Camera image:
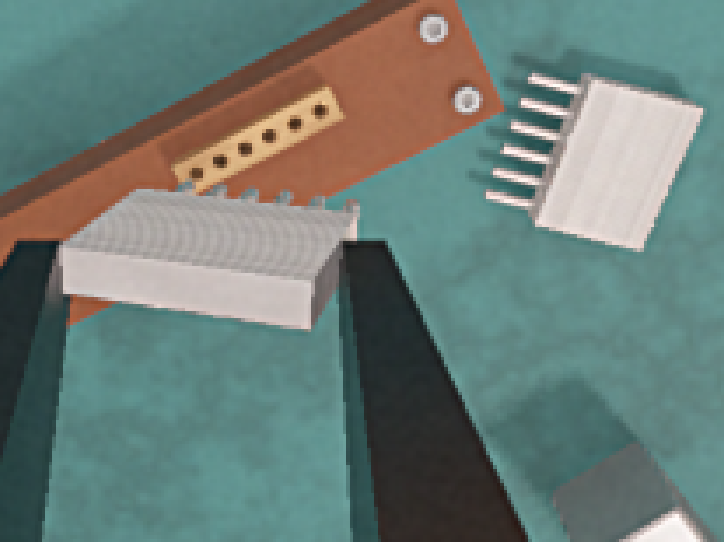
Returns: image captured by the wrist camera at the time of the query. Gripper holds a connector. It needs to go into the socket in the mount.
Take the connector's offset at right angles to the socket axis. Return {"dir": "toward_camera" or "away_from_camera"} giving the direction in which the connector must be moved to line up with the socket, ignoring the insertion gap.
{"dir": "away_from_camera"}
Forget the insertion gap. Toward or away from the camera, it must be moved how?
Away from the camera
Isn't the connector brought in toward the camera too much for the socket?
Yes
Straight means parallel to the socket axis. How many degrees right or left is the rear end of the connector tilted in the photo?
18.8° left.
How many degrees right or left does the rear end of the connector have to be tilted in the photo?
18.8° right.
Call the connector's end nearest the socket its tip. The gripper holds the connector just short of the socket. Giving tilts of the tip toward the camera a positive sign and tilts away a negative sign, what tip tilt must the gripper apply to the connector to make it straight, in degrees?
+4.4°
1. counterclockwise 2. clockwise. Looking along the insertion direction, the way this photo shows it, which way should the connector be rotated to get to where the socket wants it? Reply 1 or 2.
1
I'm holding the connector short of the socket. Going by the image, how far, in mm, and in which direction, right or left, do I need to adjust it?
1 mm, left
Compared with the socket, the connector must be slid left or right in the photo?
Left
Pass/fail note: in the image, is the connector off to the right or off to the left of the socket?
Off to the right
